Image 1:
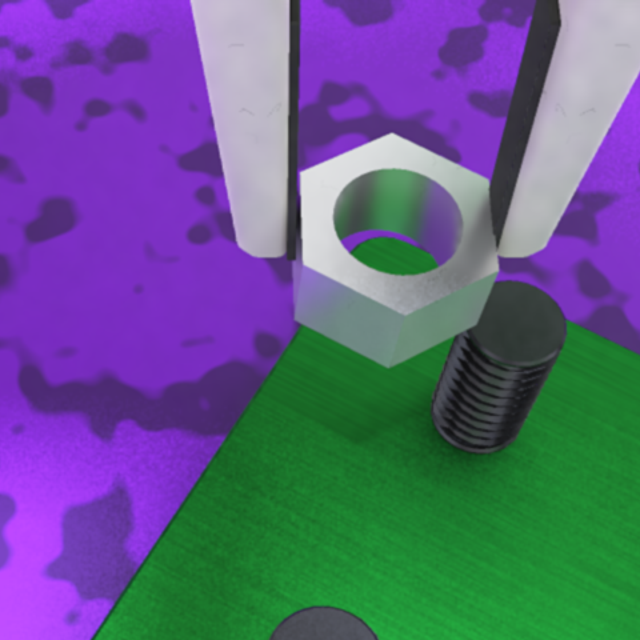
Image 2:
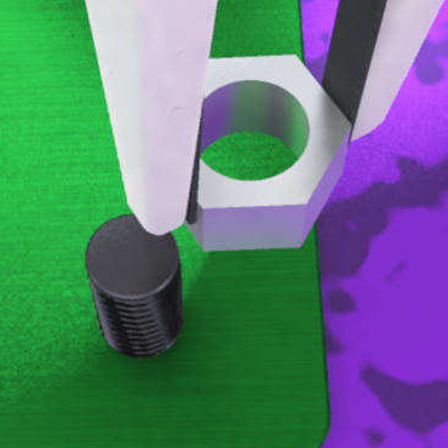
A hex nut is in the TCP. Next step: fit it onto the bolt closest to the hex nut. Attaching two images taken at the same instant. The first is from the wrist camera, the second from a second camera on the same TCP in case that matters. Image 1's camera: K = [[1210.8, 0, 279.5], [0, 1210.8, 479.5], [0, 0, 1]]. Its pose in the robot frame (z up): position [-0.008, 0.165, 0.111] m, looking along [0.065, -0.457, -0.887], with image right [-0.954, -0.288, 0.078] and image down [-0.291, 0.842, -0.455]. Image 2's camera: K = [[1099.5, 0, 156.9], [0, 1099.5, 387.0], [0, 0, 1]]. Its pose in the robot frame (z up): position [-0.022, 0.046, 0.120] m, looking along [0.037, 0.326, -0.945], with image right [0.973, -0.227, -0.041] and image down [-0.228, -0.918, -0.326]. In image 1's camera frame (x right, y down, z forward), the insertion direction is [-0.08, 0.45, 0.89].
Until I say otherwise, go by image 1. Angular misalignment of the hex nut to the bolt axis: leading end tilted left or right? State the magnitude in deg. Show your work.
Leading end at [382, 280]
10 mm back along its center line: [401, 209]
If it were straight, that would be at [401, 206]
The difference has a component of 1.2 px right
At about 12.26 px/mm, that's 1.2 / 12.26 = 0.1 mm
Its top leans asin(0.1 / 10) = 1° that way, so its leading end points left
Final answer: Left, 1°

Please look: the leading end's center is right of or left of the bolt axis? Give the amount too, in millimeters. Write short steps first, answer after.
Leading end at [382, 280], bolt at [516, 320]
Gap along the axis ≈ 4.3 mm
Pushed straight on, it lands at [375, 308]
Its miss has a component of 137.7 px left
Scale that way ≈ 10.88 px/mm
Offset = 137.7 / 10.88 = 12.7 mm
Final answer: Left, 12.7 mm

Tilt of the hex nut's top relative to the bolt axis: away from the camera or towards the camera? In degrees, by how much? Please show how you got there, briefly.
Leading end at [382, 280]
10 mm back along its center line: [401, 209]
If it were straight, that would be at [401, 206]
The difference has a component of 2.9 px towards the camera
At about 9.57 px/mm, that's 2.9 / 9.57 = 0.3 mm
Its top leans asin(0.3 / 10) = 2° that way, so its leading end points away from the camera
Final answer: Towards, 2°
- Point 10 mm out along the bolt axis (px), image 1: [546, 253]
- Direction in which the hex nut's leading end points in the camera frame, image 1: [-0.08, 0.43, 0.90]
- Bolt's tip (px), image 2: [131, 254]
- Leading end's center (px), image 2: [248, 178]
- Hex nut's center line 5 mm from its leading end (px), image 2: [249, 150]
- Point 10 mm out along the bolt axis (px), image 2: [125, 207]
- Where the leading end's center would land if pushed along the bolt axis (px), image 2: [246, 199]

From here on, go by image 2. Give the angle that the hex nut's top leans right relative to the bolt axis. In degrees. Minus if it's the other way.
-1
